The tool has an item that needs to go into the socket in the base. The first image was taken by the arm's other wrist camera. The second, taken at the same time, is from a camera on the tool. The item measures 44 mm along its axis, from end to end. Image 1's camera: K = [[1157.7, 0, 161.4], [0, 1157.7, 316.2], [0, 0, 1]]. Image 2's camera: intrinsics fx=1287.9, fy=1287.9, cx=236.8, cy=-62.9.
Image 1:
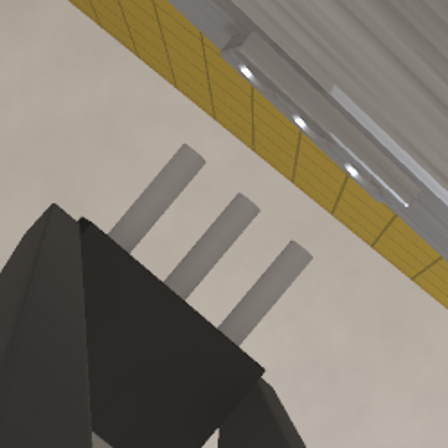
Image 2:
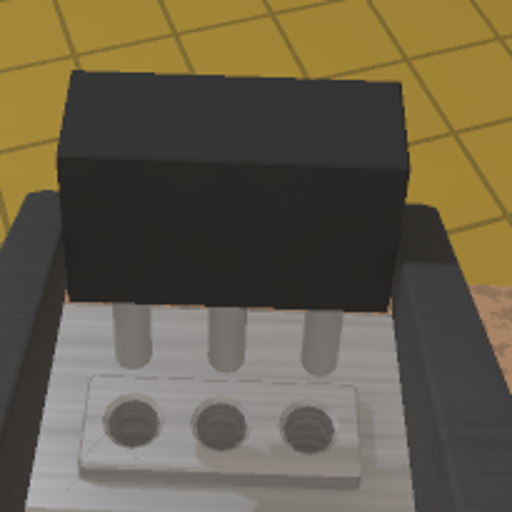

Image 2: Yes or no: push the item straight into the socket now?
Yes. It's lined up and straight, so slide it straight in.
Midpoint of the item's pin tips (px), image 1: (249, 201)
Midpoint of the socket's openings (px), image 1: (312, 130)
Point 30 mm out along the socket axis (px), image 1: (192, 272)
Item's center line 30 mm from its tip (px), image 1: (130, 343)
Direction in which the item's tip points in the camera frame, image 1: [0.64, -0.76, 0.00]
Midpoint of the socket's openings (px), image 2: (221, 423)
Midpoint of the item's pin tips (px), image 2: (226, 357)
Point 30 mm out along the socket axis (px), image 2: (225, 286)
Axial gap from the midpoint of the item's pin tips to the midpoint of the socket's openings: 15.3 mm
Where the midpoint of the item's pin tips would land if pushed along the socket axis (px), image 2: (224, 423)
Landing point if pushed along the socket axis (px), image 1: (310, 129)
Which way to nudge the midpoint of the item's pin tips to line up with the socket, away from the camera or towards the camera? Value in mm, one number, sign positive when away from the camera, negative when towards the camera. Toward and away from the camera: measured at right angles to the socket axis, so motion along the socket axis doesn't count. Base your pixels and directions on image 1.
0.0
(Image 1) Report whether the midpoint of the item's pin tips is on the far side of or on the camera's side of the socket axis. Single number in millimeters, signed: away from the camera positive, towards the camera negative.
0.0
